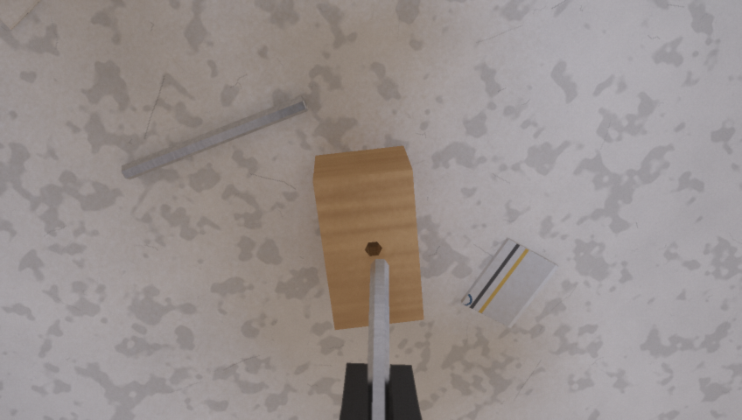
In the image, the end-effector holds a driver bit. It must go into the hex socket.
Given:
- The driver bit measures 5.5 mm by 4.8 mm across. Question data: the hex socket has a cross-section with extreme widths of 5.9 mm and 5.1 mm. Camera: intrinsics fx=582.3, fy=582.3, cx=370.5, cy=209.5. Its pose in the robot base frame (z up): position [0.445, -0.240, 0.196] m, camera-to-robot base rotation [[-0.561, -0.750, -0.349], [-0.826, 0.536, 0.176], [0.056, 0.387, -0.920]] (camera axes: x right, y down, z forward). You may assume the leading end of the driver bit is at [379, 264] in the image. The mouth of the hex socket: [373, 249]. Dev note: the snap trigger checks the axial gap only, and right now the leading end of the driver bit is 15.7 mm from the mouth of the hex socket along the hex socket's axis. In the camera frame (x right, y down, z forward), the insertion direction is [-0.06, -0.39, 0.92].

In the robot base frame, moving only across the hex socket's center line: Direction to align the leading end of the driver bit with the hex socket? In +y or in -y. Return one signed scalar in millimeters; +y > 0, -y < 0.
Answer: 2.3
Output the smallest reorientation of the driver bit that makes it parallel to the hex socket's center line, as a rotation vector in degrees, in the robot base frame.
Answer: [11, 9, 0]
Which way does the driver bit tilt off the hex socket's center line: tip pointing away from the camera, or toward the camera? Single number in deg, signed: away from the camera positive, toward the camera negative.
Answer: -13
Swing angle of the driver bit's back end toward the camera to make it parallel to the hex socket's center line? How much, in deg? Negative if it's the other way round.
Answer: 13
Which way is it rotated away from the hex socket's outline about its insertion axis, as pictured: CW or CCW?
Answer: CW
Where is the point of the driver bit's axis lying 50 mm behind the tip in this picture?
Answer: [377, 410]
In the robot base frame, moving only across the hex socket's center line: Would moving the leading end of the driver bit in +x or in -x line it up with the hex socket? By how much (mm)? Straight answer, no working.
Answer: -x, 1.7 mm
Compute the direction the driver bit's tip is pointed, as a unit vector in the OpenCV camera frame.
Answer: [0.02, -0.60, 0.80]
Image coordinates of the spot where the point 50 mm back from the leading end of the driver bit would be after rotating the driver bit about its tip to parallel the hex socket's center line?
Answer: [395, 371]
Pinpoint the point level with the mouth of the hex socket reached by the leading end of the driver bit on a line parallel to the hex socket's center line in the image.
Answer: [376, 241]
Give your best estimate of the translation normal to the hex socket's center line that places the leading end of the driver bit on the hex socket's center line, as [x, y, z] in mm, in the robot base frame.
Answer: [-1.7, 2.3, 0.0]
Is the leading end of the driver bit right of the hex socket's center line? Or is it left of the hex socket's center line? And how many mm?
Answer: Right, 1.3 mm
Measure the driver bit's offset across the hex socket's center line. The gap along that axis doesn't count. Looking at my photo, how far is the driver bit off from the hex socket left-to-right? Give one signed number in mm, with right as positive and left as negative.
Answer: +1.3 mm
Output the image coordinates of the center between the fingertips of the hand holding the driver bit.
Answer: [377, 381]
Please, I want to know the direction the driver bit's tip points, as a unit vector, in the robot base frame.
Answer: [0.16, -0.20, -0.97]
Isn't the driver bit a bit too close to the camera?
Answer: Yes
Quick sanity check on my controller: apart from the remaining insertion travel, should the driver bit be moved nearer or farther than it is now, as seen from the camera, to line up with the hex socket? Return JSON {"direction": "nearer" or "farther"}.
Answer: {"direction": "farther"}
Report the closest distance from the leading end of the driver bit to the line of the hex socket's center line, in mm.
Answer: 2.9 mm
